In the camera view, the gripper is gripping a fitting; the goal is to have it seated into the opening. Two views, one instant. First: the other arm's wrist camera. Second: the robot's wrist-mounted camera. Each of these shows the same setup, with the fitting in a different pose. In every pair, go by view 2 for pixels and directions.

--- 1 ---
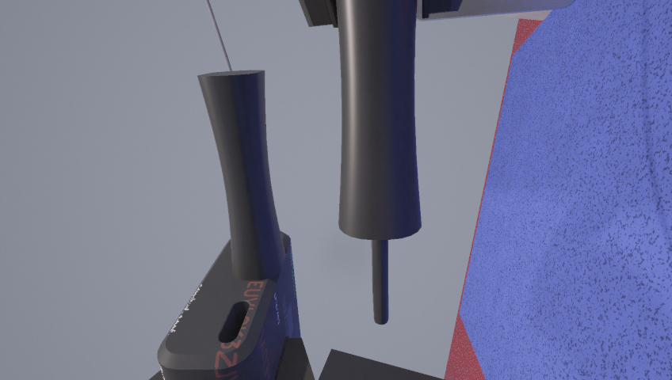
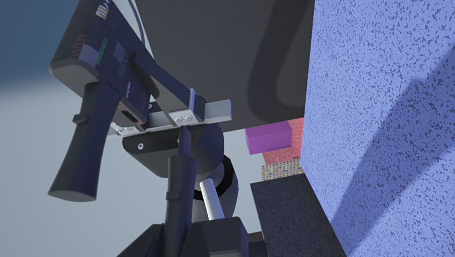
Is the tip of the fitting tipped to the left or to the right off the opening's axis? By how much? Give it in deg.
right, 1°
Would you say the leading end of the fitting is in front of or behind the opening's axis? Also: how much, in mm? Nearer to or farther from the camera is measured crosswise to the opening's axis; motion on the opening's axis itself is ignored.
in front, 11.7 mm
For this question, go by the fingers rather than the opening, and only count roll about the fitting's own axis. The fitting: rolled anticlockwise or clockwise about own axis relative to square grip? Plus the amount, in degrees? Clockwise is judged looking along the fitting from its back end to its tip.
anticlockwise, 9°
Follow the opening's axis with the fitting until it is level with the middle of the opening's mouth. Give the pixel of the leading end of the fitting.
(187, 114)
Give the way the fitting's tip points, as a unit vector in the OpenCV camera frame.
[-0.01, -0.86, 0.50]

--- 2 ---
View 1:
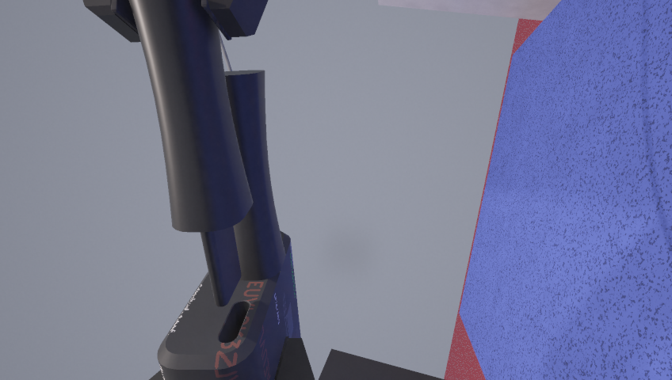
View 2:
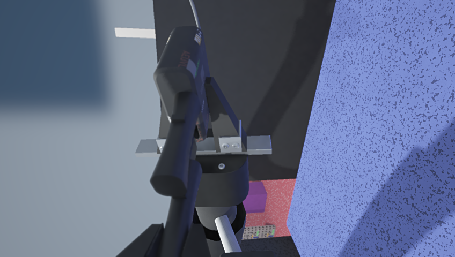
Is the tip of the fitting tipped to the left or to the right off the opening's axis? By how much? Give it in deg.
0°
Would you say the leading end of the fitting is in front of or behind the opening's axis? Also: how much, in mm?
0.0 mm
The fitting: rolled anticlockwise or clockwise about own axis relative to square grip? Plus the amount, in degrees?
0°
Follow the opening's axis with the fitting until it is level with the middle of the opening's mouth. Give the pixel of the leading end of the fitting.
(195, 131)
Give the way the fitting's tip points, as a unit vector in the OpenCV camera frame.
[0.04, -0.72, 0.69]

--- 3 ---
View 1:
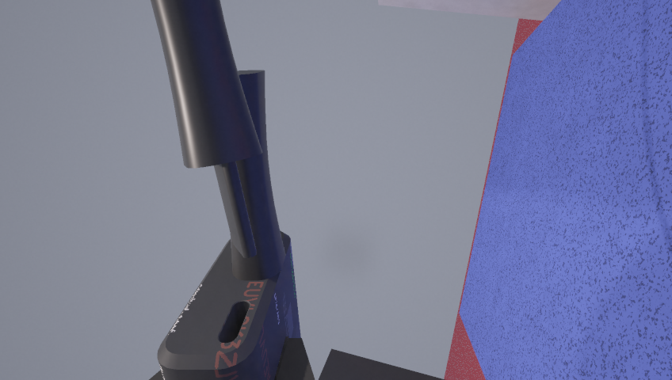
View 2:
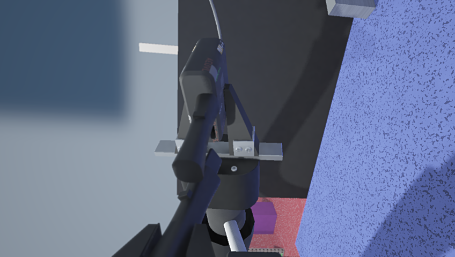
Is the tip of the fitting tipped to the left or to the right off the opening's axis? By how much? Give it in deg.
right, 9°
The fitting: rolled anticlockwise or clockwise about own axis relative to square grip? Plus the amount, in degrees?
anticlockwise, 31°
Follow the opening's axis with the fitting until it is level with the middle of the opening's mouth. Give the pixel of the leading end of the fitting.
(220, 133)
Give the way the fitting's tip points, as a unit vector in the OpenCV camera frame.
[0.24, -0.56, 0.79]

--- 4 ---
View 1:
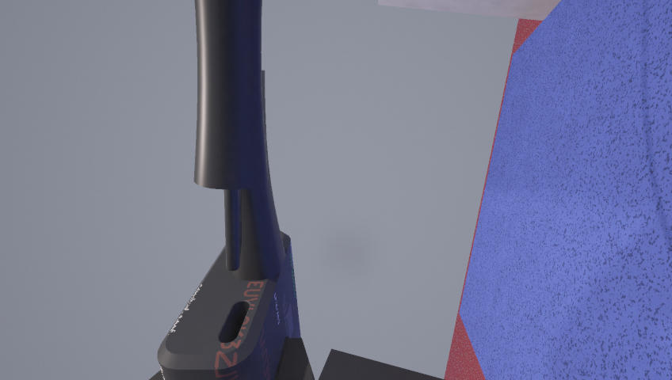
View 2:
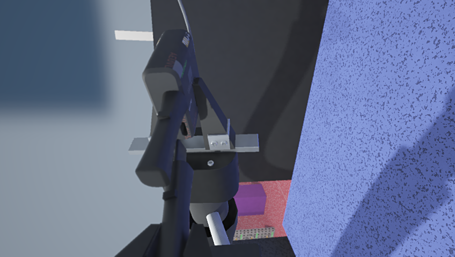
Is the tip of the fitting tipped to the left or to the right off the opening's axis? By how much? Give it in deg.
left, 6°
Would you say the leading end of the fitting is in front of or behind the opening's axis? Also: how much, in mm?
in front, 2.7 mm
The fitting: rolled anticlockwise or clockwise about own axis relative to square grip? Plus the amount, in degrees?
anticlockwise, 14°
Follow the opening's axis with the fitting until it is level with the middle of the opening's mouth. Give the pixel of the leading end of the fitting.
(185, 126)
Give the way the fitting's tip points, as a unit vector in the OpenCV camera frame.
[-0.09, -0.69, 0.72]

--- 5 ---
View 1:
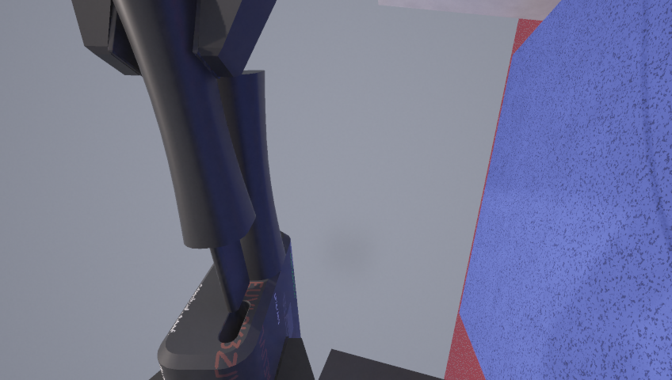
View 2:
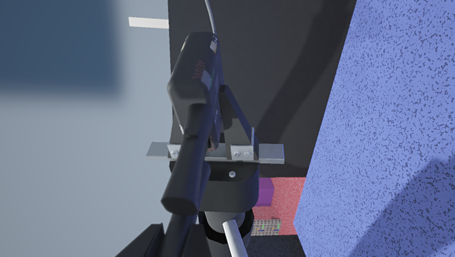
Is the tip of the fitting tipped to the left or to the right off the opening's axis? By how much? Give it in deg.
right, 3°
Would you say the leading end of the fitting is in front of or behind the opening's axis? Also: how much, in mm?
in front, 5.5 mm
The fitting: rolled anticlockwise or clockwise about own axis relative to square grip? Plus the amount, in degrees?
0°
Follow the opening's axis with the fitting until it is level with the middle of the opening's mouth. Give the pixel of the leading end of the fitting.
(205, 135)
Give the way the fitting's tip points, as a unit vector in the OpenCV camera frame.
[0.15, -0.76, 0.63]
